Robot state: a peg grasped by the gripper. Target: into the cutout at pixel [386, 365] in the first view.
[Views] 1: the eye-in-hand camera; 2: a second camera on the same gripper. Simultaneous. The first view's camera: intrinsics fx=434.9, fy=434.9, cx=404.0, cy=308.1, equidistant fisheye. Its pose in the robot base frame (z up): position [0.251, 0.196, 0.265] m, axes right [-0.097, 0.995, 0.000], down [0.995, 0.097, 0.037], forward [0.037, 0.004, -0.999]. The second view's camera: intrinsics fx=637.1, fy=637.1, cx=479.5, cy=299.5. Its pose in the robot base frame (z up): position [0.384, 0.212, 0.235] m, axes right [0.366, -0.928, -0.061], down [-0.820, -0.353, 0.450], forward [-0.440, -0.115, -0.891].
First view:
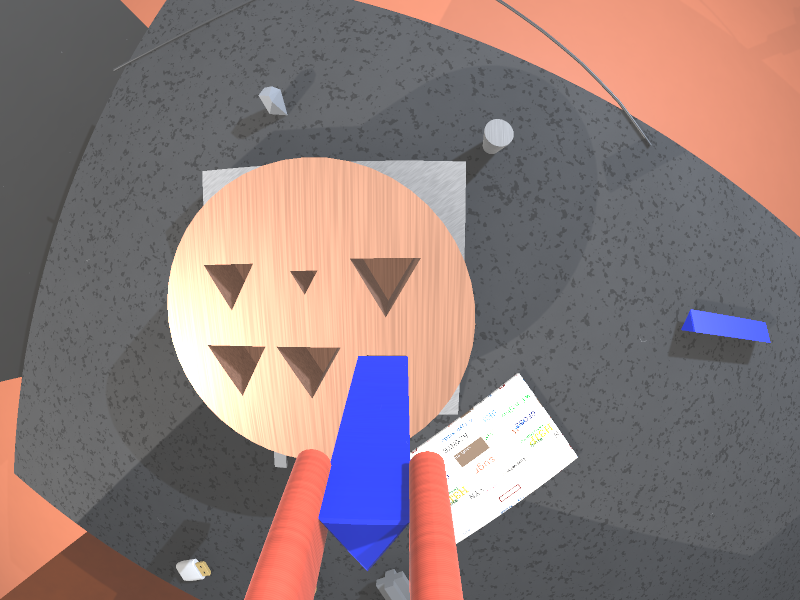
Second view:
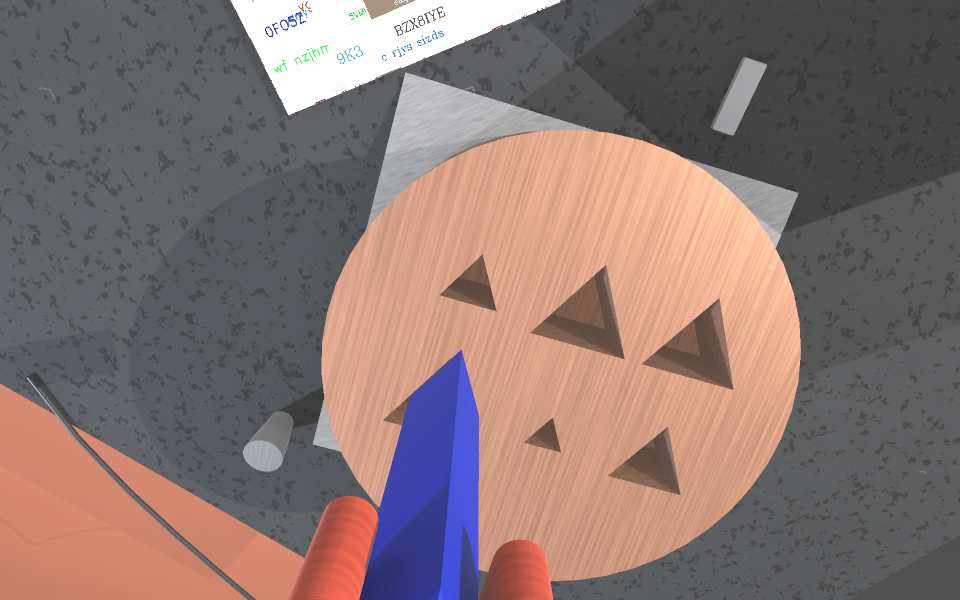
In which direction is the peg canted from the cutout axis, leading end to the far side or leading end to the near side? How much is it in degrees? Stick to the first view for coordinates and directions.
Near side, 0.2 deg
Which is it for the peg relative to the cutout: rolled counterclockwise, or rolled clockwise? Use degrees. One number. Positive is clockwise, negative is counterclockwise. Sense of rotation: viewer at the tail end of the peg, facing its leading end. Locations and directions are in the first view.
0.0
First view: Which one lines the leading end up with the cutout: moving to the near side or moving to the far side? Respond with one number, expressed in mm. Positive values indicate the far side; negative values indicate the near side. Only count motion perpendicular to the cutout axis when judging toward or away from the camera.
18.1
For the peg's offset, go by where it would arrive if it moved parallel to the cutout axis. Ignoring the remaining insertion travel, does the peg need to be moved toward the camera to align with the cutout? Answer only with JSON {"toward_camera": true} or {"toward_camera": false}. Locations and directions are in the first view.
{"toward_camera": false}
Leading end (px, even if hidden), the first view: (383, 368)
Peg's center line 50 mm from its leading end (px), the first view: (376, 431)
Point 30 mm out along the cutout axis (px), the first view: (383, 390)
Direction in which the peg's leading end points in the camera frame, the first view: [0.00, -0.26, 0.97]
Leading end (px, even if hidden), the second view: (450, 386)
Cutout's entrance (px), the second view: (472, 287)
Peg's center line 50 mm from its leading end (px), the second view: (438, 480)
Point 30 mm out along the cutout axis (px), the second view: (471, 310)
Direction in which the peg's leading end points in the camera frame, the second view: [0.00, -0.25, 0.97]
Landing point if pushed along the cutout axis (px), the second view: (456, 335)
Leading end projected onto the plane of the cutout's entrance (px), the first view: (387, 333)
